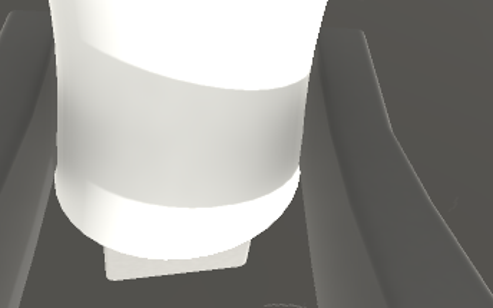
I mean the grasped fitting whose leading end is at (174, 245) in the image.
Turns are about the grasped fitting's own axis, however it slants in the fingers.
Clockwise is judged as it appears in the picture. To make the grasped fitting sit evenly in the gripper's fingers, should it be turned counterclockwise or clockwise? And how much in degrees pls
clockwise, 8 deg
